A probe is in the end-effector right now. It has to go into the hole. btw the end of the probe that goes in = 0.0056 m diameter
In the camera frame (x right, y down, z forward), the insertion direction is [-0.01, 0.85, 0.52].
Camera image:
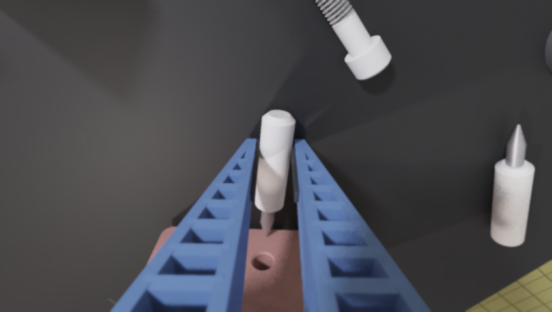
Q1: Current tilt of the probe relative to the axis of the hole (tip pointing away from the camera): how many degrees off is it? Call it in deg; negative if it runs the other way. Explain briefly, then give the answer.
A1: Tip at (265, 236)
50 mm back along its center line: (276, 137)
If it were straight, that would be at (265, 139)
The difference has a component of 2.0 px away from the camera
At about 1.27 px/mm, that's 2.0 / 1.27 = 1.6 mm
Its rear end leans asin(1.6 / 50) = 2° that way, so its tip points toward the camera
Final answer: -2
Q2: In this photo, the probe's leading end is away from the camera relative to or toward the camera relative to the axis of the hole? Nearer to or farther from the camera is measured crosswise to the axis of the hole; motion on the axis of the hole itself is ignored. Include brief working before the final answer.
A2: Tip at (265, 236), hole at (262, 260)
Gap along the axis ≈ 1.6 mm
Pushed straight in, it lands at (265, 238)
Its miss has a component of 22.0 px away from the camera
Scale that way ≈ 1.78 px/mm
Offset = 22.0 / 1.78 = 12.4 mm
Final answer: away
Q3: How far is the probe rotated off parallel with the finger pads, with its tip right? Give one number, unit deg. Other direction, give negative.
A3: -5
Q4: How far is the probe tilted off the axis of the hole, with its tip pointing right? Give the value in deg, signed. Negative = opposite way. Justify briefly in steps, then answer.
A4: Tip at (265, 236)
50 mm back along its center line: (276, 137)
If it were straight, that would be at (265, 139)
The difference has a component of 11.8 px right
At about 2.7 px/mm, that's 11.8 / 2.7 = 4.4 mm
Its rear end leans asin(4.4 / 50) = 5° that way, so its tip points left
Final answer: -5
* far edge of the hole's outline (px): (262, 252)
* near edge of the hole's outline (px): (262, 269)
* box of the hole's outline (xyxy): [252, 252, 273, 269]
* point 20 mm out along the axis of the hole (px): (262, 226)
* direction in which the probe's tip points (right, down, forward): [-0.10, 0.87, 0.49]
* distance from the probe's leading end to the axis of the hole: 12.4 mm
